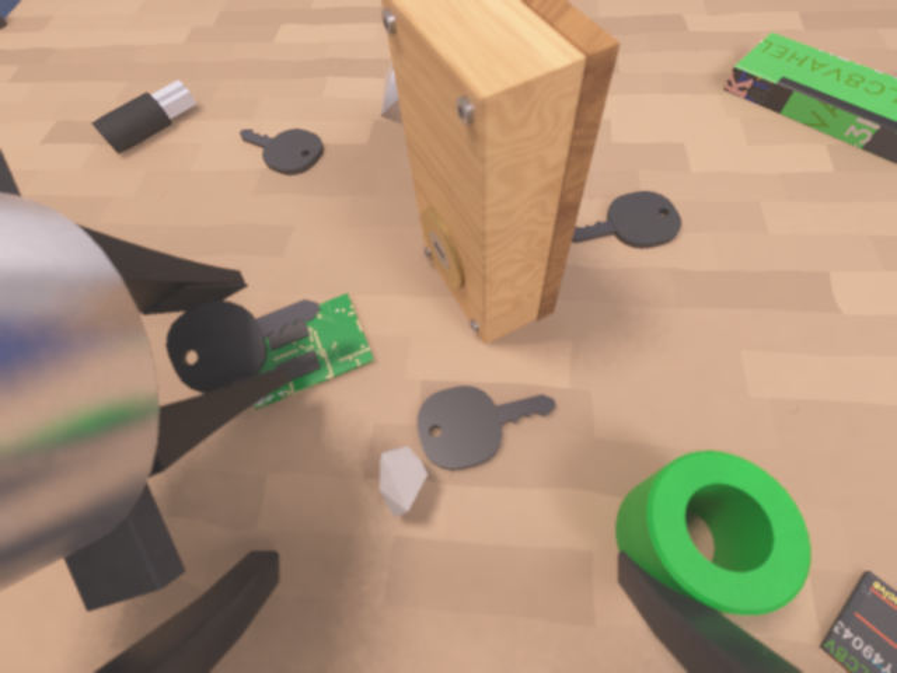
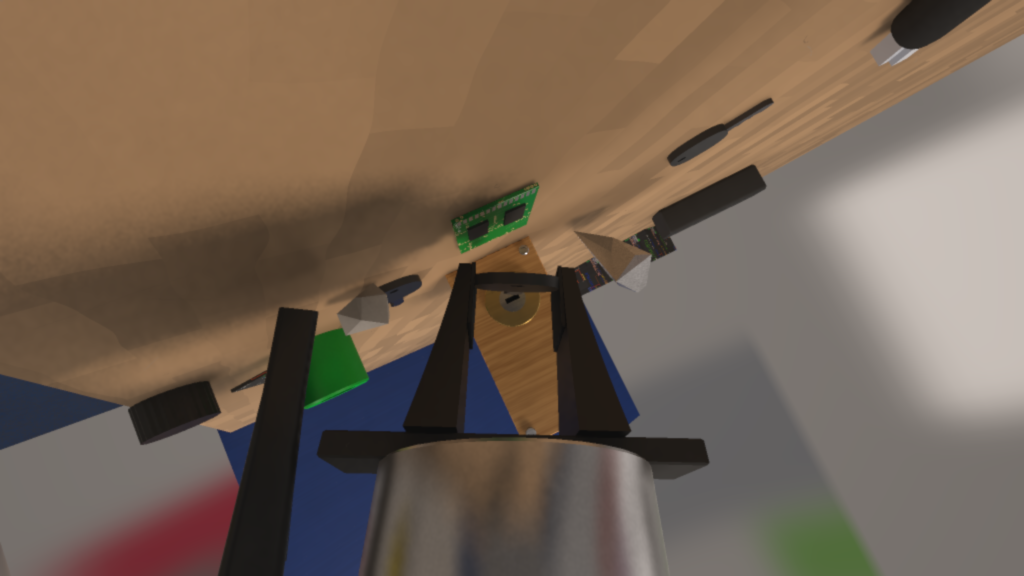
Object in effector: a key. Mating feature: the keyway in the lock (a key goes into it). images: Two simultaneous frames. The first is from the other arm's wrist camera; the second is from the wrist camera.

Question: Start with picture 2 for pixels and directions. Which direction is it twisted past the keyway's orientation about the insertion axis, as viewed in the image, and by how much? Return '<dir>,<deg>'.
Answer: clockwise,28
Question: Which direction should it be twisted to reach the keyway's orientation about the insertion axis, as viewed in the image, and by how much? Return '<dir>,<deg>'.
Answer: counterclockwise,28
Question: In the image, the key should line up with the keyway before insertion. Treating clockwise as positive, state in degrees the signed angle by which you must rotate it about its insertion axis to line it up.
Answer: -28°
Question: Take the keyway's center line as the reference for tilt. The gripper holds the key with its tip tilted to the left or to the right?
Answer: The tip is tilted to the left.
